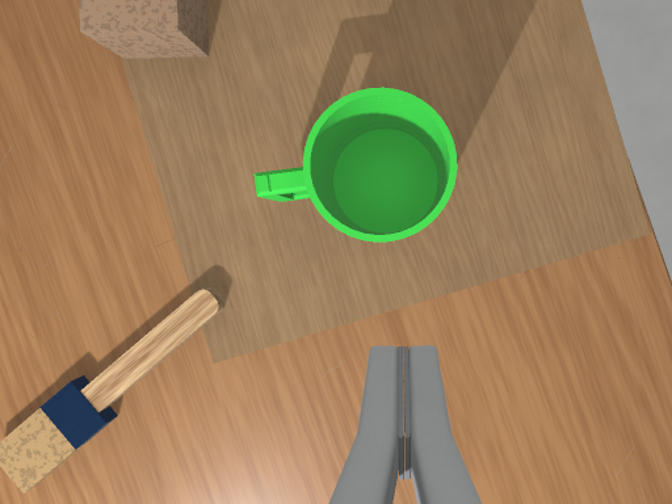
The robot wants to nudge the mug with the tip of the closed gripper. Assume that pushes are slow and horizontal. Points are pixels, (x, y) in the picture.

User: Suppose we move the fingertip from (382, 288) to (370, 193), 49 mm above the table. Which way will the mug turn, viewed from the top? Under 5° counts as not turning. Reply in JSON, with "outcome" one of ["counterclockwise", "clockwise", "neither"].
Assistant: {"outcome": "neither"}
